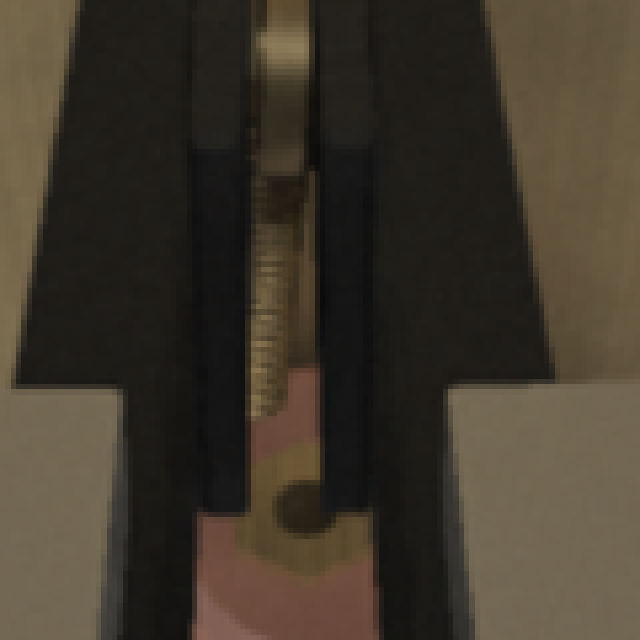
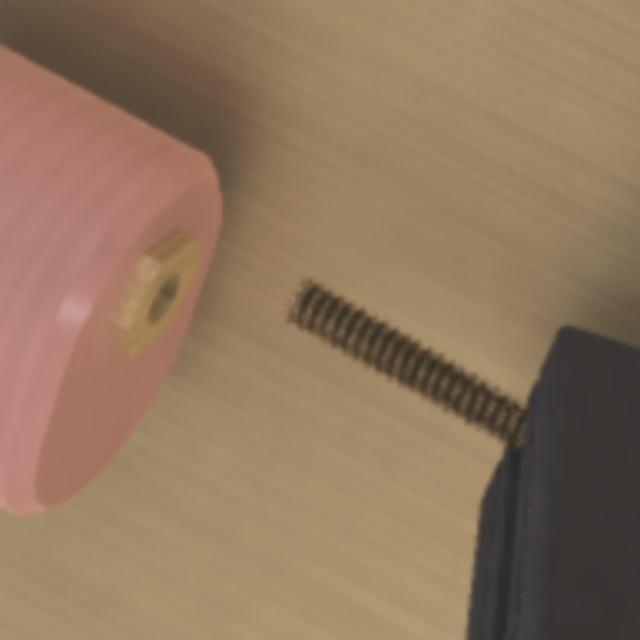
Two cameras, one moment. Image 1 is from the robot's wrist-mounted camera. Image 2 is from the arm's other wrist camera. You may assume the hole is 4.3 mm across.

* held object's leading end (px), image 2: (295, 297)
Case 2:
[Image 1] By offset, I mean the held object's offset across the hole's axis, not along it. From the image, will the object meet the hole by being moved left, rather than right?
No
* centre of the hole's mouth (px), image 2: (164, 298)
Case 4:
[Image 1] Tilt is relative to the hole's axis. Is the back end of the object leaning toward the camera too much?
No
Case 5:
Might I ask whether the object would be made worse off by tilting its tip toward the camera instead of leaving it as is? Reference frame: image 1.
Yes
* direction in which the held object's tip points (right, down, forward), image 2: [-0.87, -0.50, 0.03]
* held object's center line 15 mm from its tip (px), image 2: (470, 399)
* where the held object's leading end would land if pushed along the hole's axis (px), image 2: (200, 245)
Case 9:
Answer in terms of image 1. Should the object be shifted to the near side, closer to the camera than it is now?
Yes
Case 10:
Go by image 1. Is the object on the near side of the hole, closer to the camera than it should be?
No
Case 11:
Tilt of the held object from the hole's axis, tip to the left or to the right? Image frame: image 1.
left
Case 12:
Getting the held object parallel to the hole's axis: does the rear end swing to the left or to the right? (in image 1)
left
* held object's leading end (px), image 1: (256, 396)
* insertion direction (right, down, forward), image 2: [-0.88, -0.47, 0.09]
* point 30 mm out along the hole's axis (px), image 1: (308, 248)
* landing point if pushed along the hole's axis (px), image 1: (258, 458)
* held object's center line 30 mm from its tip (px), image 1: (281, 82)
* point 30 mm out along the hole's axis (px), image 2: (520, 494)
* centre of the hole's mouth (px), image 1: (306, 508)
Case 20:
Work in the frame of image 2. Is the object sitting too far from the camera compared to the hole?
Yes
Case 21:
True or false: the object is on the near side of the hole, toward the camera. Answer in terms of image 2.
False
